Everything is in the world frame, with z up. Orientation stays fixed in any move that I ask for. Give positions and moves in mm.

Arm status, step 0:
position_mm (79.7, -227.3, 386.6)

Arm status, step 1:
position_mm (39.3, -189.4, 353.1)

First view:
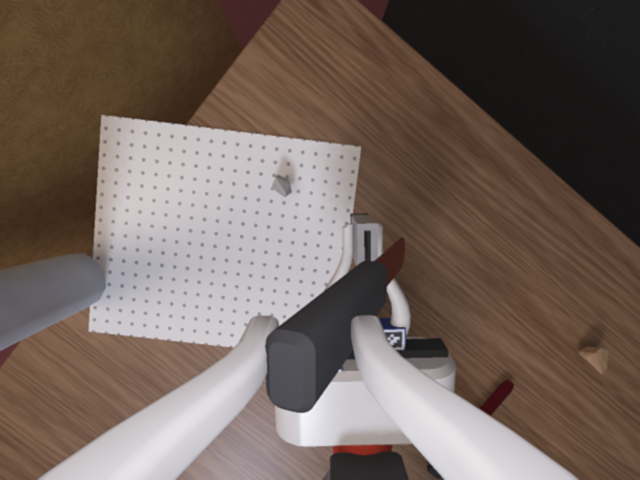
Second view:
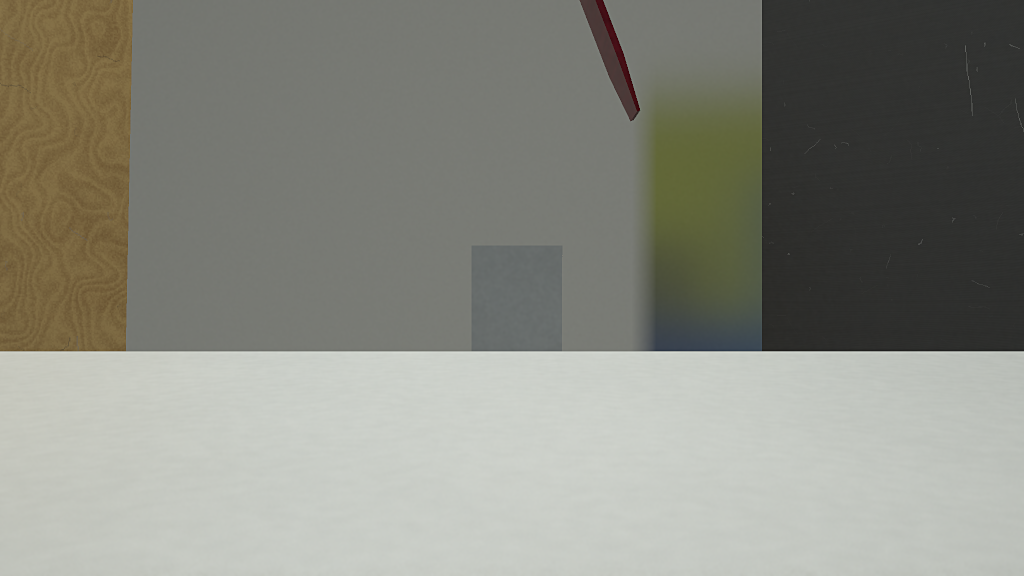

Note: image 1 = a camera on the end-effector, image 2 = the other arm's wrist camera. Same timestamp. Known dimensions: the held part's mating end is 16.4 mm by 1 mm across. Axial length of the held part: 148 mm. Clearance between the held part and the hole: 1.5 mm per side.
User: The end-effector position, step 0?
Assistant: (79.7, -227.3, 386.6)

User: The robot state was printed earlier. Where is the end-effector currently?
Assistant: (39.3, -189.4, 353.1)

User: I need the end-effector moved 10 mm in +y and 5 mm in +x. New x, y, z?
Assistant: (44.3, -179.4, 353.1)
